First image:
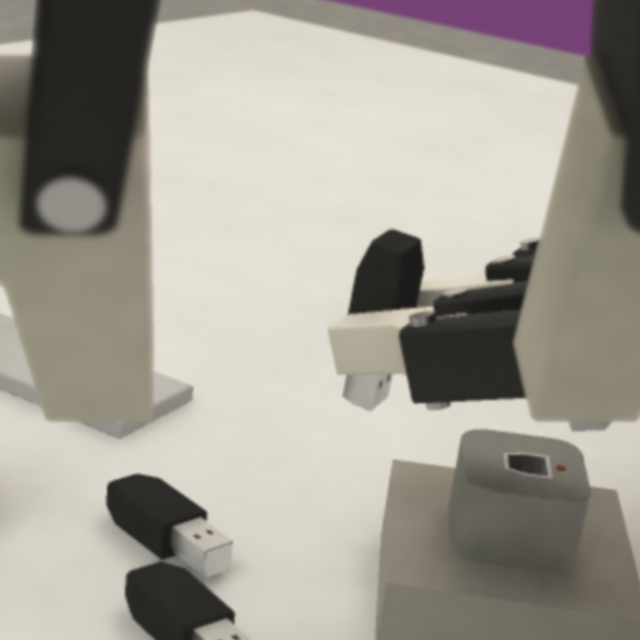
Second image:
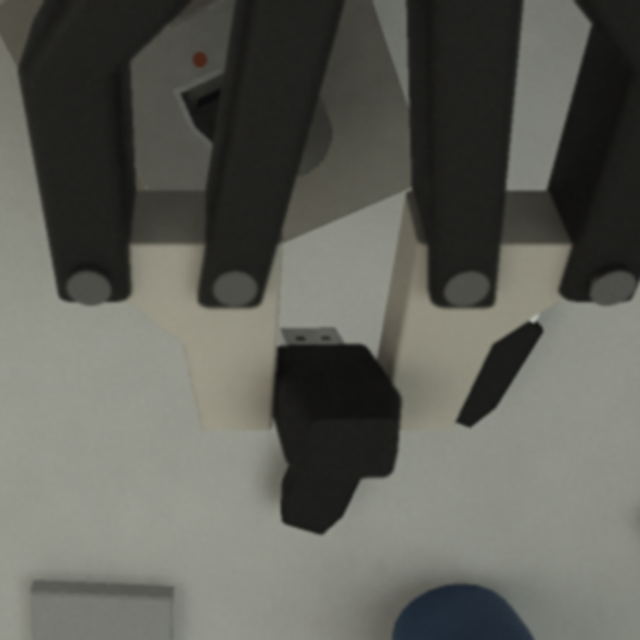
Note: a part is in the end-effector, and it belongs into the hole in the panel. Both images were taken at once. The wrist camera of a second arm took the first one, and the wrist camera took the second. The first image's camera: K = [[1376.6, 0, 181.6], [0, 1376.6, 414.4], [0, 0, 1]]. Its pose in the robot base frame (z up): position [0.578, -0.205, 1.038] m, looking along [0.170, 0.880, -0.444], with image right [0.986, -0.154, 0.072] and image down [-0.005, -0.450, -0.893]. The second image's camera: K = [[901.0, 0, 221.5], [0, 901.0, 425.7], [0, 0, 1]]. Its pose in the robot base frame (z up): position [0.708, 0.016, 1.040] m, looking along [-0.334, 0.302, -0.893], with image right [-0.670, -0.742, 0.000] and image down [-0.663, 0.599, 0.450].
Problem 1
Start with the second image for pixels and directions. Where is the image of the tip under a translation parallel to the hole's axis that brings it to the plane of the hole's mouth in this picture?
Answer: (301, 329)
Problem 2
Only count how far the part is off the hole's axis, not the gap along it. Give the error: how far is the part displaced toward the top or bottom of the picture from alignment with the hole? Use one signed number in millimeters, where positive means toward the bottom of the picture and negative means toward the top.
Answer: +33 mm
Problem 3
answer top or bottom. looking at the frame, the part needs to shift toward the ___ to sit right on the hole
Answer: top
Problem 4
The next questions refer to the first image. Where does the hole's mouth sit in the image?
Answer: (527, 464)
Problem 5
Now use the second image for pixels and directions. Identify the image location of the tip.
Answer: (306, 351)
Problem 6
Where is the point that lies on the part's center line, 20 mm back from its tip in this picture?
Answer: (328, 399)
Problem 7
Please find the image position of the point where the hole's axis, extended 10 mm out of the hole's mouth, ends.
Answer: (220, 118)
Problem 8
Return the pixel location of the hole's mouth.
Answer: (220, 107)
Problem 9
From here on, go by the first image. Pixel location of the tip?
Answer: (363, 398)
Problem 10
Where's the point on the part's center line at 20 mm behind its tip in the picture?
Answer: (381, 312)
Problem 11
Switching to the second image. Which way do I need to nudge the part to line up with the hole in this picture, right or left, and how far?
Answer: Left, 13 mm
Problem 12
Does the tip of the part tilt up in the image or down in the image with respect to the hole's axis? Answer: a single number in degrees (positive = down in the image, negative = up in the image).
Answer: 5
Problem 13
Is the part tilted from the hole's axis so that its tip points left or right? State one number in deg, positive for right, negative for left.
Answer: -3
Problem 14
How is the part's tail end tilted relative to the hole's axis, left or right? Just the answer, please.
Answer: Right
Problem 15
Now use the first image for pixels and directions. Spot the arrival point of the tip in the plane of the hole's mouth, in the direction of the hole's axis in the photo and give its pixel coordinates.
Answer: (358, 437)
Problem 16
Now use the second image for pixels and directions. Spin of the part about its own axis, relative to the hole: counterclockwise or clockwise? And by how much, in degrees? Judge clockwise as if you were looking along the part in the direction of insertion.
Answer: 24° clockwise
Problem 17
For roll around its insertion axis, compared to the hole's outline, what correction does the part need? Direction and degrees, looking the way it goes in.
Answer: Counterclockwise 24°
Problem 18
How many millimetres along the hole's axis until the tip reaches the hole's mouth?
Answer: 9 mm
